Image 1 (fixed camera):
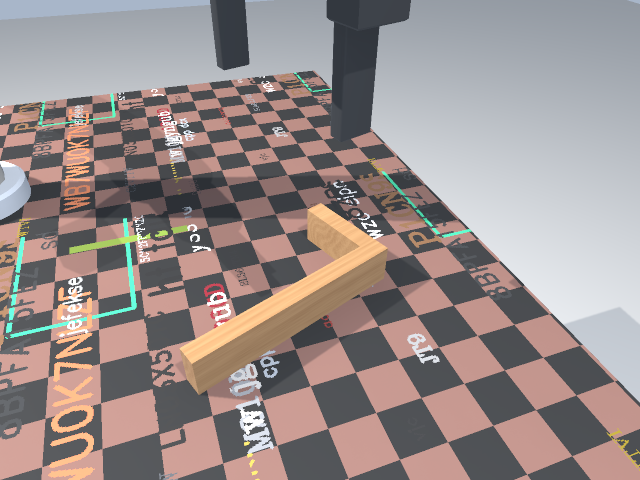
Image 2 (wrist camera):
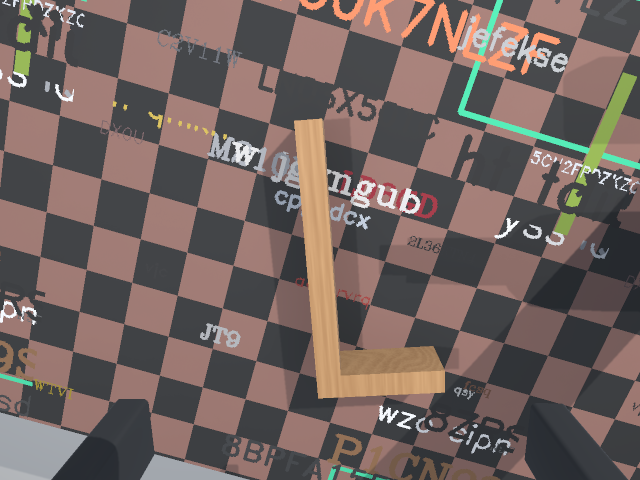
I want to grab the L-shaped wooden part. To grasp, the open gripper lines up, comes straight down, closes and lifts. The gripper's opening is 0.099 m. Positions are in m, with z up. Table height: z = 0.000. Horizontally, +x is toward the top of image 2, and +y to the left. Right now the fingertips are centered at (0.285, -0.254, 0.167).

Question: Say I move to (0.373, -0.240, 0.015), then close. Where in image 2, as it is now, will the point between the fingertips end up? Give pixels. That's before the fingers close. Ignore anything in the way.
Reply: (312, 114)

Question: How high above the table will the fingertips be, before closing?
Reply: 0.015 m

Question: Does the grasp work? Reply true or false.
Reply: true
